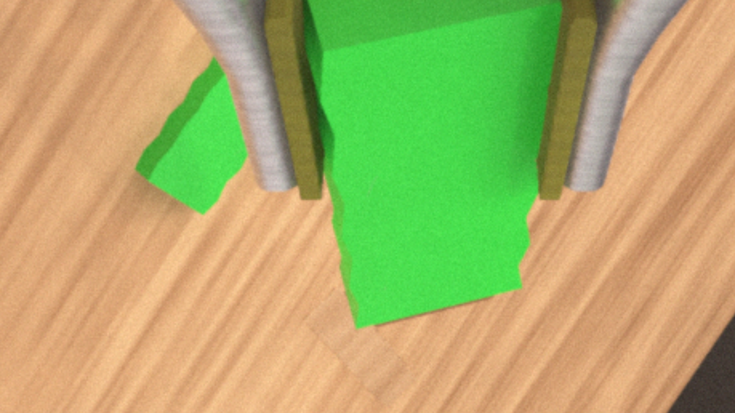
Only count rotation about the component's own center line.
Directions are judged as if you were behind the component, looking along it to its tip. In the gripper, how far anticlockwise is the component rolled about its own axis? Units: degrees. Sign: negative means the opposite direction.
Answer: 16
